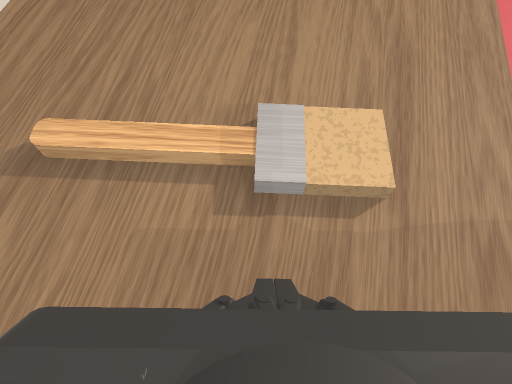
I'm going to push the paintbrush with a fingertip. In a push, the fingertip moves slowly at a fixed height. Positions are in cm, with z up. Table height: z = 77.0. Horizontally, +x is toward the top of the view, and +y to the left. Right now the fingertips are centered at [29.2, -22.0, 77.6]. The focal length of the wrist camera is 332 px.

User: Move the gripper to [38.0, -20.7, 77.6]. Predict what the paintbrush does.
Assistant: It slides along with almost no turn.

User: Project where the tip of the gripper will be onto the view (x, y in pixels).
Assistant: [246, 130]

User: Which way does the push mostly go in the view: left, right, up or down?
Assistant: up

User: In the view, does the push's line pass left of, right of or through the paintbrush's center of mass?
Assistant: Through it

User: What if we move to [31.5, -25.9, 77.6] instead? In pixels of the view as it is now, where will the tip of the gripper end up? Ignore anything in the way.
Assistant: [352, 241]
